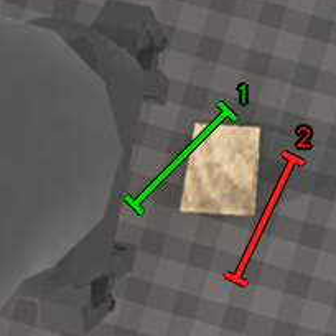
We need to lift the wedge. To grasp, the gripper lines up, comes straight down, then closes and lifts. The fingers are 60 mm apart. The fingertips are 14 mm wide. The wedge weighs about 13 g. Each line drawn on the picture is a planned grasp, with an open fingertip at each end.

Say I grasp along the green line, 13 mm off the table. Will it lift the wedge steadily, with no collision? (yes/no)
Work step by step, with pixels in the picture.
Open fingertips: [134, 204] and [227, 111]
Way in: clear.
The fingers overlap it by 6 mm from their tips.
They meet a corner or a slope.
That's too steep for friction to hold.
Answer: no
